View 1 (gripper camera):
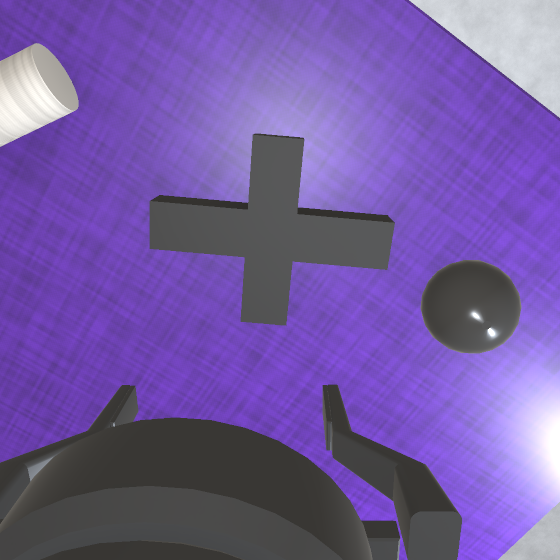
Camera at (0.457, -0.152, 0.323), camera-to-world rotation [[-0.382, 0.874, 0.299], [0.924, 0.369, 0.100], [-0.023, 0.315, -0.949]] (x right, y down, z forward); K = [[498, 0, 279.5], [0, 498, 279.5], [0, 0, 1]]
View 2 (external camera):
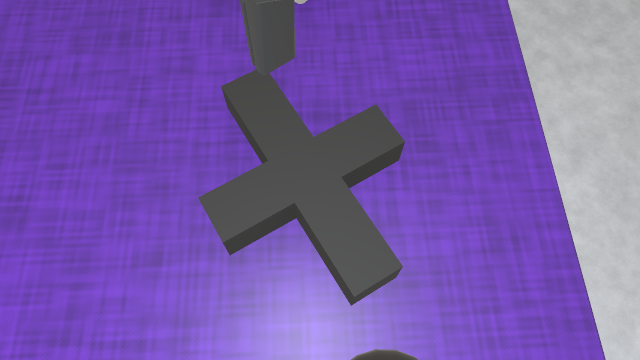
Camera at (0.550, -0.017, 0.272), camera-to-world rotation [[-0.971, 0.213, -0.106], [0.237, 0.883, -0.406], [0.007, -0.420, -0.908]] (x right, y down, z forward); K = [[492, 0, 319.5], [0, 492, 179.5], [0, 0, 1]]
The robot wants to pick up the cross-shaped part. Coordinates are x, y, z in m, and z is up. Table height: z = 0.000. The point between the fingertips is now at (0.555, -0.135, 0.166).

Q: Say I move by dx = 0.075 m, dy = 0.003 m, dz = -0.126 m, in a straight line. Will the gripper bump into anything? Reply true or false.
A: false

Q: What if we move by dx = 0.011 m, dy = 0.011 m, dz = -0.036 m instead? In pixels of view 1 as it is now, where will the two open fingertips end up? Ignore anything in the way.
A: (177, 382) and (330, 381)

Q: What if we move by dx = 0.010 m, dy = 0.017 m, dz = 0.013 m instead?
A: (164, 456) and (357, 456)

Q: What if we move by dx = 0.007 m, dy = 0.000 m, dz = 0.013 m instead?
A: (120, 435) and (315, 435)

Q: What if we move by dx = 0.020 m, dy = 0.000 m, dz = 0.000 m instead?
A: (121, 440) and (300, 440)

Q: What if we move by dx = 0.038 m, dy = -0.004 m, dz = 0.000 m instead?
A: (97, 473) and (270, 474)

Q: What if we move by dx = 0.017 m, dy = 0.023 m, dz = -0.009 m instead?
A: (187, 440) and (357, 440)

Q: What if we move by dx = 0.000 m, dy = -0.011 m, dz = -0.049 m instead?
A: (146, 331) and (294, 330)

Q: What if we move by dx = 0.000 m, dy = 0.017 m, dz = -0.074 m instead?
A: (211, 331) and (344, 330)
